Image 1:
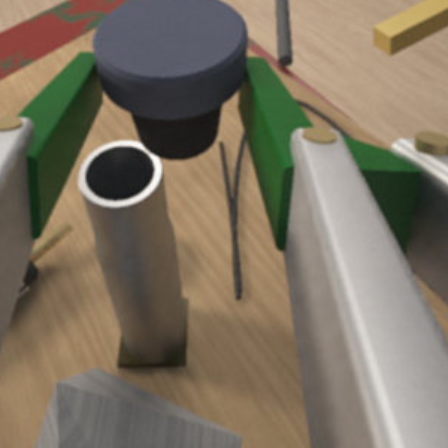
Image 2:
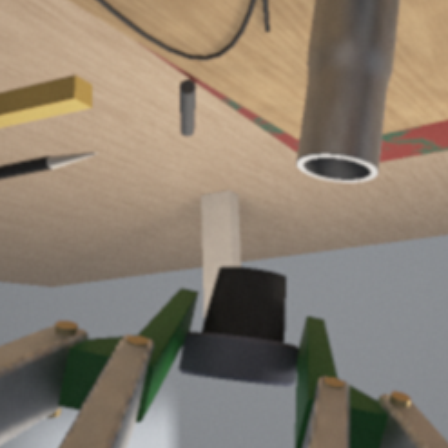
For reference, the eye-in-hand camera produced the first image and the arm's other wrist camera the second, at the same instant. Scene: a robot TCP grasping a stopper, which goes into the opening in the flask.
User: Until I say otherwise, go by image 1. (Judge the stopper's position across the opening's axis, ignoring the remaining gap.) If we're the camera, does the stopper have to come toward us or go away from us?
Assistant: away from us
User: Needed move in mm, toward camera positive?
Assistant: -27.0 mm
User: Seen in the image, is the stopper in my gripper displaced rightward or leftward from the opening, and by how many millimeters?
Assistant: Rightward, 19.0 mm
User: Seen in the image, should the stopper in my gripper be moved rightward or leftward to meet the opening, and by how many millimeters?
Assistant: Leftward, 19.0 mm
